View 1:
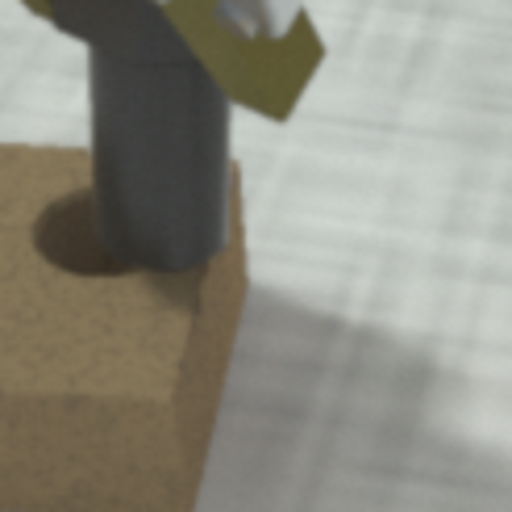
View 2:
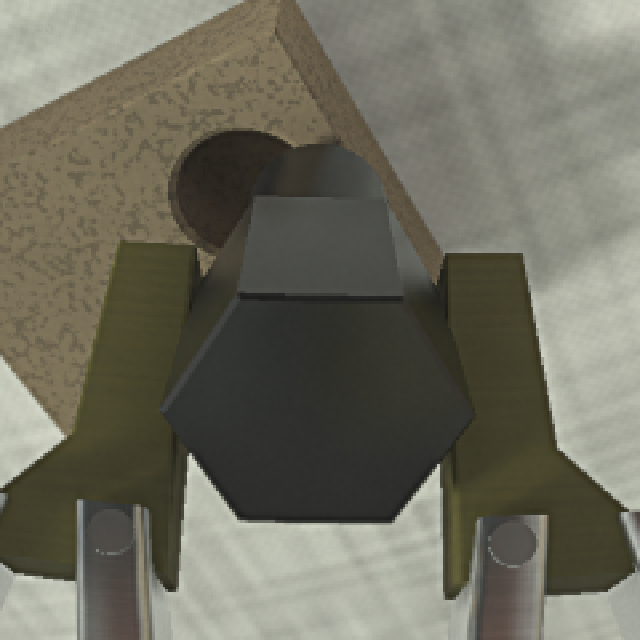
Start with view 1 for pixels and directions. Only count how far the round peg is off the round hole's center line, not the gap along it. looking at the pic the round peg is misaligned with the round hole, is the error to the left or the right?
to the right
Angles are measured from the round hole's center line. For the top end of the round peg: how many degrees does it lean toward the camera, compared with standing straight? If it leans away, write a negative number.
-5°
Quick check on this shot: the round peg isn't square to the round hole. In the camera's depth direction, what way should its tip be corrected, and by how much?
Away from the camera, 5°
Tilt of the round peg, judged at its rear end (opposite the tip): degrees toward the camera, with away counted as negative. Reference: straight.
-5°
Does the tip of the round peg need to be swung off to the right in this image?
Yes.
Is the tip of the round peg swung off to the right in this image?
No.
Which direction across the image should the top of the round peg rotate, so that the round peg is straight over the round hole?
Left
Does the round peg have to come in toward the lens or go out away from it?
out
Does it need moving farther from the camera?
Yes.
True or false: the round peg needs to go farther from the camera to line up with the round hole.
True
